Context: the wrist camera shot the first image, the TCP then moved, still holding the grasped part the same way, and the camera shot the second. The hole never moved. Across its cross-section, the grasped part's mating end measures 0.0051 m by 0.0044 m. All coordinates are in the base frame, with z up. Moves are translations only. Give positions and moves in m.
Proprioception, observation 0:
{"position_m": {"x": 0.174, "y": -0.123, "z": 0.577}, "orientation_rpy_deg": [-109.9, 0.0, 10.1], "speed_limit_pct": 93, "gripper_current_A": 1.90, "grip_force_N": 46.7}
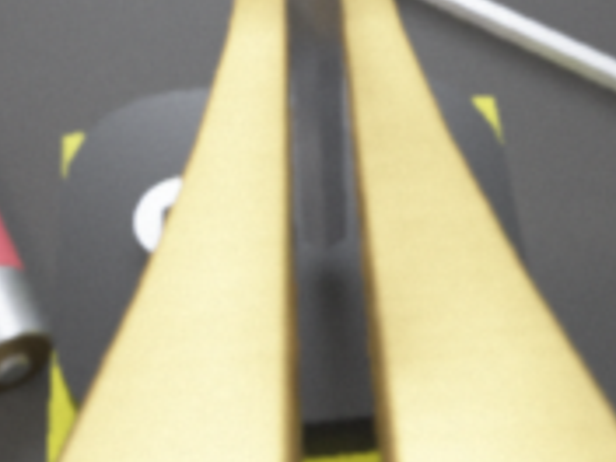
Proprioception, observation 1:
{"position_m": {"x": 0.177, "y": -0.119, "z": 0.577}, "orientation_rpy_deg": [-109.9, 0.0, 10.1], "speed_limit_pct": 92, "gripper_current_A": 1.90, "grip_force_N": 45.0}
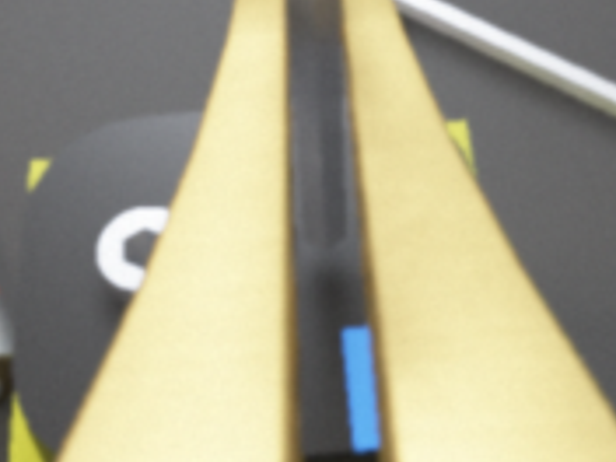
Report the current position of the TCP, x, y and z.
{"x": 0.177, "y": -0.119, "z": 0.577}
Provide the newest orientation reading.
[-109.9, 0.0, 10.1]
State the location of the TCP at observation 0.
{"x": 0.174, "y": -0.123, "z": 0.577}
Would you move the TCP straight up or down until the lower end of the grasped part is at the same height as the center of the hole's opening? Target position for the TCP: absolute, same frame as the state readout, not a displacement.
{"x": 0.177, "y": -0.119, "z": 0.577}
